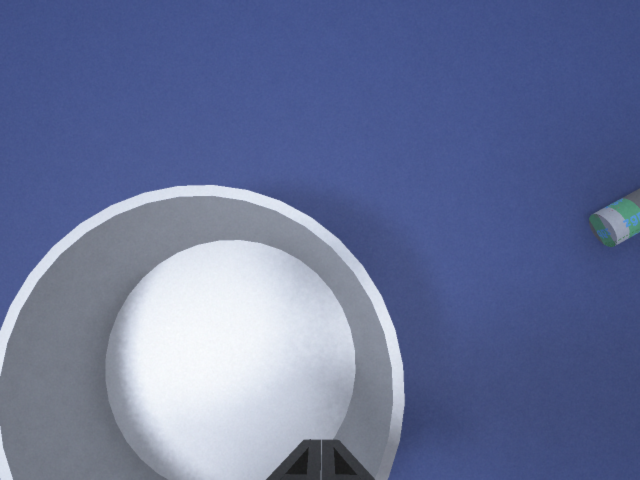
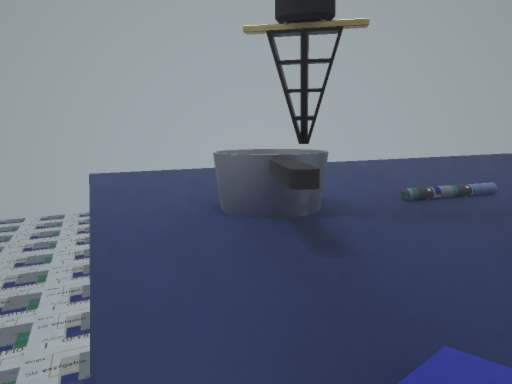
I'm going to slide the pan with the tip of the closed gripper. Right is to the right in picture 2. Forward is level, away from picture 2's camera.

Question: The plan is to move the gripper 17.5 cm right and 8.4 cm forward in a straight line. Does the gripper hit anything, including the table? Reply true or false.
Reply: false
